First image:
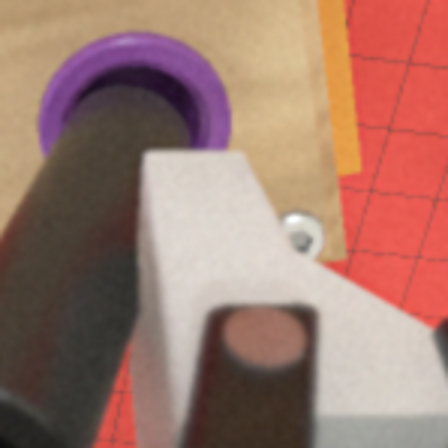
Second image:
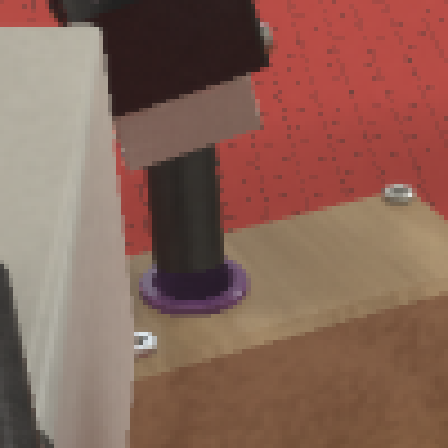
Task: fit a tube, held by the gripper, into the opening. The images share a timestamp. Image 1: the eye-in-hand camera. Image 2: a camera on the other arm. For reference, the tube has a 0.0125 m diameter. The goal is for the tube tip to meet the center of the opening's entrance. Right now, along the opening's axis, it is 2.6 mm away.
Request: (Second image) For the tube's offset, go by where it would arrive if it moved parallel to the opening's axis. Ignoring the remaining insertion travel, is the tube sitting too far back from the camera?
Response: Yes.

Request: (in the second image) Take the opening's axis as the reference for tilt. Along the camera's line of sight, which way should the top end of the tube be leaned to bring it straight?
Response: Toward the camera

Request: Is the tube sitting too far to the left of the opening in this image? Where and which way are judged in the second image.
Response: Yes

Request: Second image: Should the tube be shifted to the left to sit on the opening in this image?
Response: No

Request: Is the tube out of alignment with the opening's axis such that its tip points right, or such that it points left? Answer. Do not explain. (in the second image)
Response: Right

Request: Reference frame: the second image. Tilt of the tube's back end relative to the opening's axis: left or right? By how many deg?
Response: Left, 2 deg
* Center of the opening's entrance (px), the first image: (135, 131)
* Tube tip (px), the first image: (127, 147)
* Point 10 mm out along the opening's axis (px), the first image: (144, 176)
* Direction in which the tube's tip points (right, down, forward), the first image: [0.23, -0.46, 0.85]
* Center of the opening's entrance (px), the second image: (194, 278)
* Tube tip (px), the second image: (189, 263)
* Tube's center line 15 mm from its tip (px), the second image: (182, 179)
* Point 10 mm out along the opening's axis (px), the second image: (191, 228)
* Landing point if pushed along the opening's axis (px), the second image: (190, 276)
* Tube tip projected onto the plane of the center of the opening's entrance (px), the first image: (125, 135)

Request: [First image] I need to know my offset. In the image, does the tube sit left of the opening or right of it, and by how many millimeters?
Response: Left of it, 1 mm

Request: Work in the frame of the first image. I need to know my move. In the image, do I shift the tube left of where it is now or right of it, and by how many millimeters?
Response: Right of it, 1 mm
